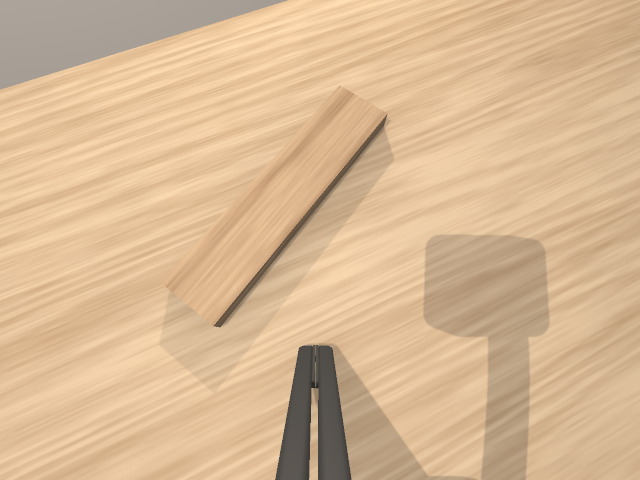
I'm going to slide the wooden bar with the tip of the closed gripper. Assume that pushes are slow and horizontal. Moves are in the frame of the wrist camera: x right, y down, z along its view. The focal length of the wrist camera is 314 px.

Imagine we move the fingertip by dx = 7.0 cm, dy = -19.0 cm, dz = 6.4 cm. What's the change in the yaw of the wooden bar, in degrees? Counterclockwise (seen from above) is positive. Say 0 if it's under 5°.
0

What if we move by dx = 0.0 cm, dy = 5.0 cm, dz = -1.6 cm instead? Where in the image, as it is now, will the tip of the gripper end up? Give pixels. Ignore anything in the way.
(315, 466)

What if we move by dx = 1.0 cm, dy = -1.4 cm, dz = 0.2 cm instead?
(335, 319)
